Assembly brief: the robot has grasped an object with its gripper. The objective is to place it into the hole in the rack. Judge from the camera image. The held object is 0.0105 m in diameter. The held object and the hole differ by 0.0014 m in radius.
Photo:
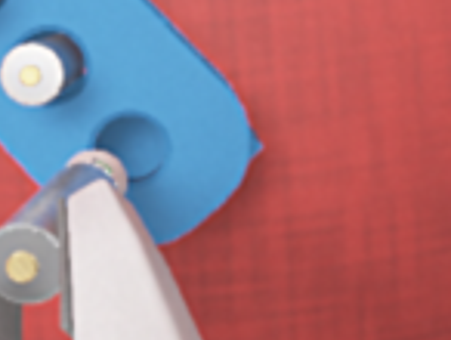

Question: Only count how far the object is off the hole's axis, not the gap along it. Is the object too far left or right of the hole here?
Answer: left
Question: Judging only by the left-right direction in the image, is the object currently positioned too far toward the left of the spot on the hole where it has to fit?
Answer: Yes
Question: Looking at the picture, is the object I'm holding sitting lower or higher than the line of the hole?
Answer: lower
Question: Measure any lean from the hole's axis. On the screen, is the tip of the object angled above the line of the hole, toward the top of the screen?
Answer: Yes
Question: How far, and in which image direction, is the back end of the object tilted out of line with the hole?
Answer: 4.9° to the left
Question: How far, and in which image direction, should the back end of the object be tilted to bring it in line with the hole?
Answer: 4.9° to the right
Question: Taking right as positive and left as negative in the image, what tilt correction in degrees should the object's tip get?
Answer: -4.9°
